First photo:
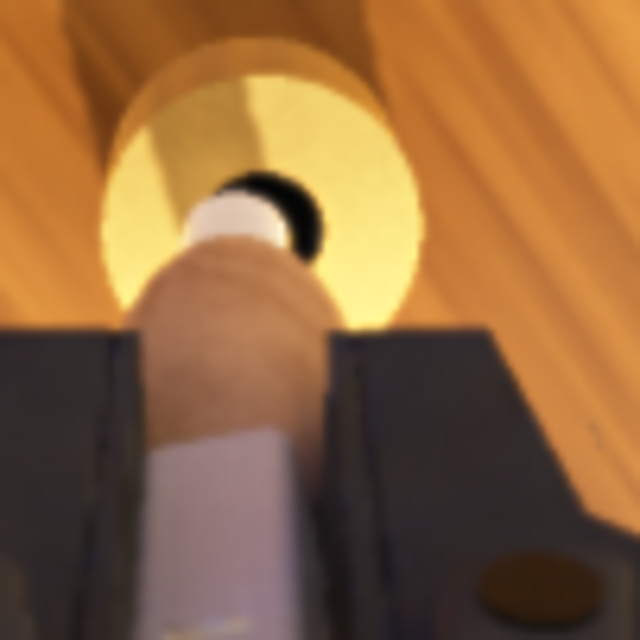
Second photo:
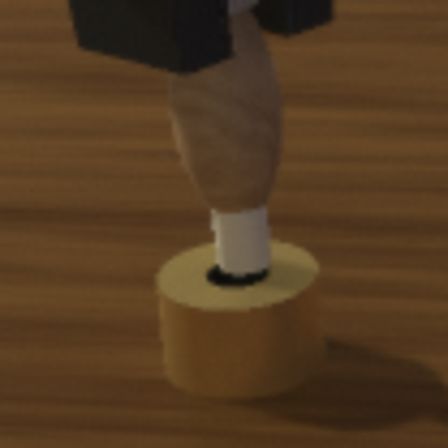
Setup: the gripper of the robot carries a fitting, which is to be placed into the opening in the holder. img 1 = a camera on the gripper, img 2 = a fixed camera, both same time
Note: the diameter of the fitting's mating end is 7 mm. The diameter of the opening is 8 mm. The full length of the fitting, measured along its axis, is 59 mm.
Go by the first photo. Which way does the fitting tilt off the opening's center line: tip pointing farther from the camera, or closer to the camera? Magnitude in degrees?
5° closer

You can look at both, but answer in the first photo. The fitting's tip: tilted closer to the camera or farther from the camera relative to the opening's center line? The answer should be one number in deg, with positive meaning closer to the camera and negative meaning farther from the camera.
5

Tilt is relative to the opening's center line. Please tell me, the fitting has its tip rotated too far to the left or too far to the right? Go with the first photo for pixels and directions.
Too far to the right.

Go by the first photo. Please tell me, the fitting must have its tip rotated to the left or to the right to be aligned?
To the left.

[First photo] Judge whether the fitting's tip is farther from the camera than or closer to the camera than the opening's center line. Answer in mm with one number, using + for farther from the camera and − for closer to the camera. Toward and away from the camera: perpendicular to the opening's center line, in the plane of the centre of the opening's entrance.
0.2

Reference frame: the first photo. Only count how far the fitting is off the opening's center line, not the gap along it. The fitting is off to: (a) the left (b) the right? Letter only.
a

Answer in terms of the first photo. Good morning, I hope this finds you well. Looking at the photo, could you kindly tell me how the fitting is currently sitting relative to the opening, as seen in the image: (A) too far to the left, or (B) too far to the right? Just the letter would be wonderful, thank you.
A
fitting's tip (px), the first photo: (234, 241)
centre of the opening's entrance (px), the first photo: (262, 232)
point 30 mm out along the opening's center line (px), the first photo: (286, 406)
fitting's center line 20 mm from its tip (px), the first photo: (234, 378)
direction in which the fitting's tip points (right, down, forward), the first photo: [0.00, -0.39, 0.92]
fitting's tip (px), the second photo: (245, 265)
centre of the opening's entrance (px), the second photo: (237, 274)
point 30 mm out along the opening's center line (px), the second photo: (219, 65)
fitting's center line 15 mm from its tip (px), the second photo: (232, 158)
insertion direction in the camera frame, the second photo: [0.07, 0.93, 0.35]
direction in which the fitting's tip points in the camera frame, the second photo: [0.11, 0.96, 0.27]
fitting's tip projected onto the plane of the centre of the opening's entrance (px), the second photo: (246, 268)
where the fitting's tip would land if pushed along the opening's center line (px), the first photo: (234, 238)
